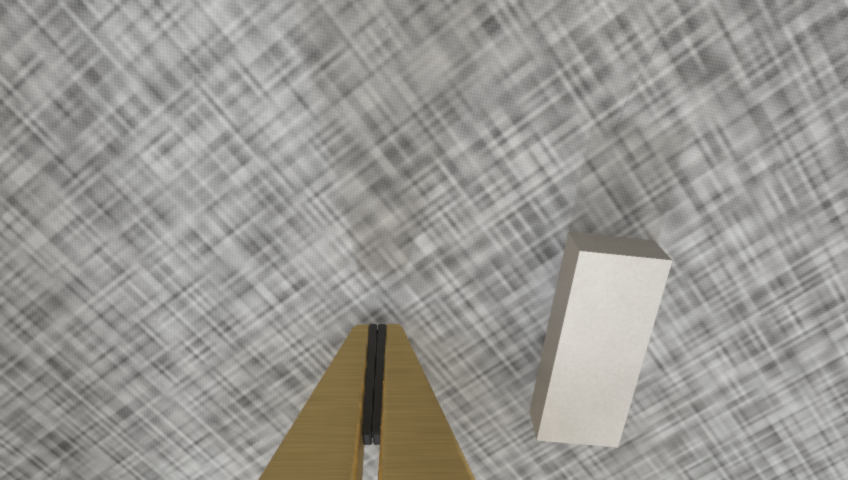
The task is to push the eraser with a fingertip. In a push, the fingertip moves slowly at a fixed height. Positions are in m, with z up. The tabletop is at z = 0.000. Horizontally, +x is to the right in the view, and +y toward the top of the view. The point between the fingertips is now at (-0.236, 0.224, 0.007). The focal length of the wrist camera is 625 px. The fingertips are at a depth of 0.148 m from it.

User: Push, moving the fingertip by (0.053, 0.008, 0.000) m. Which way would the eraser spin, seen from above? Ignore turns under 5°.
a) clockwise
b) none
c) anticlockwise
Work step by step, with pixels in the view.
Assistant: The push goes from (378, 329) to (605, 299).
In the view, it goes mostly right.
The center of mass is at (594, 343).
The push's line passes above the center of mass.
Pushing right, above the center of mass, turns it clockwise.
Answer: a

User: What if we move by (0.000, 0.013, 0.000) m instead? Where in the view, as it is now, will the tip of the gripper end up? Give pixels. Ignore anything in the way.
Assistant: (376, 282)

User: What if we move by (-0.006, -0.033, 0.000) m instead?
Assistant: (357, 442)
